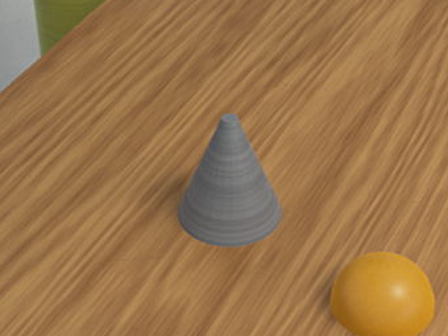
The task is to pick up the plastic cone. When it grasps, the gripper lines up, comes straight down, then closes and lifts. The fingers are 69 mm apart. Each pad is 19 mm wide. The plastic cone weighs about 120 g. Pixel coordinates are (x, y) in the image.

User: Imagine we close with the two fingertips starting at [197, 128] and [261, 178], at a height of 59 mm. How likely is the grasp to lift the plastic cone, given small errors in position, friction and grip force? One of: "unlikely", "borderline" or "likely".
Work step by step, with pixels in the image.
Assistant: Way in: clear.
The fingers overlap it by 23 mm from their tips.
Width at the pads: 27 mm
Once gripped, the pads press on it about 20° from head-on.
Weight: about 120 g
Center of mass: [229, 185], 4 mm horizontally from the middle of where it's gripped
The pads can hold that.
Answer: likely
